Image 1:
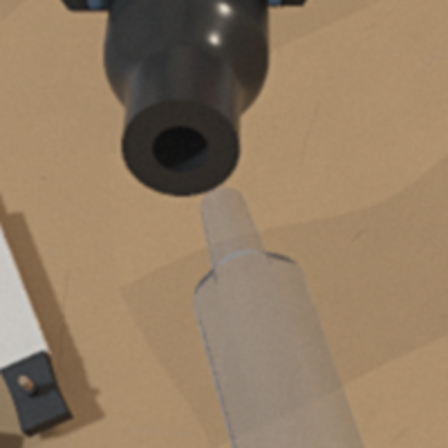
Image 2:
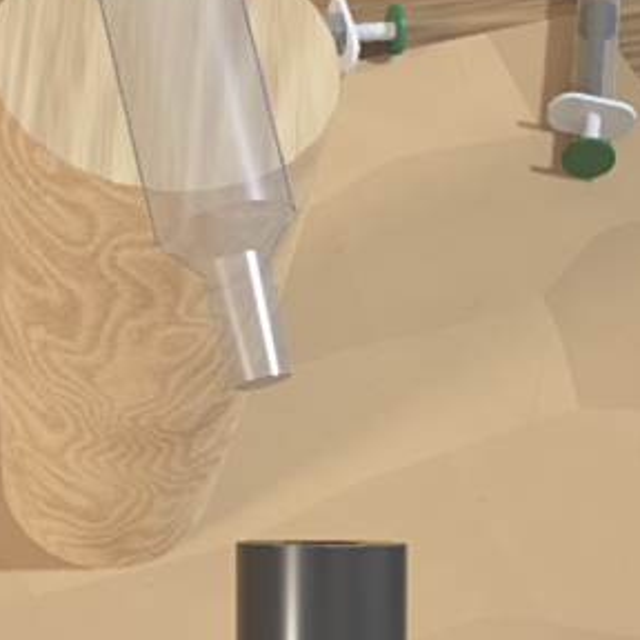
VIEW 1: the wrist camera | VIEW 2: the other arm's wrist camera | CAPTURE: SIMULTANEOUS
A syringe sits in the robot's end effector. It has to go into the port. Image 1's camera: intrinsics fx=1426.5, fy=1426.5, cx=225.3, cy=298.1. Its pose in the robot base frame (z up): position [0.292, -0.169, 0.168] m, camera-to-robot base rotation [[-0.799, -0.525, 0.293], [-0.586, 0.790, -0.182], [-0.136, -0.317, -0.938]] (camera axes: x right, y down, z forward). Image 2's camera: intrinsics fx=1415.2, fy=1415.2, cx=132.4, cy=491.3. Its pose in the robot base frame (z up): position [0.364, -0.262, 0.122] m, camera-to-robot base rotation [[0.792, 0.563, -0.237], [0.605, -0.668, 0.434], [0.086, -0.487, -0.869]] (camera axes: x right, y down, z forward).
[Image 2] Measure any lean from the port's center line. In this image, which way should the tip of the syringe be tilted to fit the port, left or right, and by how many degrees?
Left, 14 degrees
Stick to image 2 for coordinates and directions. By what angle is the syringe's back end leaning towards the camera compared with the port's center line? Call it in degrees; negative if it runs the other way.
-6
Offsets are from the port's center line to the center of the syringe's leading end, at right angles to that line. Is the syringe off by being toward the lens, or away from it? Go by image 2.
Toward the lens, 2.3 mm.
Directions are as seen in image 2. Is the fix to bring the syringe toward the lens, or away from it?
Away from the lens, 2.3 mm.
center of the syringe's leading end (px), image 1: (221, 203)
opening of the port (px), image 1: (180, 149)
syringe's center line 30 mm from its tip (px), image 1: (293, 435)
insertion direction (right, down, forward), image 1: [0.01, -0.67, 0.75]
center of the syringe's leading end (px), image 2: (262, 382)
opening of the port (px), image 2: (321, 542)
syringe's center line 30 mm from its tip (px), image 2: (175, 20)
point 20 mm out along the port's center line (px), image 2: (322, 285)
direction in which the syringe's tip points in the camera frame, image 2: [0.22, 0.97, -0.13]
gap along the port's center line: 12.3 mm
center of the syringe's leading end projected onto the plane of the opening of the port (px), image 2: (261, 543)
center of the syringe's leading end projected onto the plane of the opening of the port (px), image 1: (223, 134)
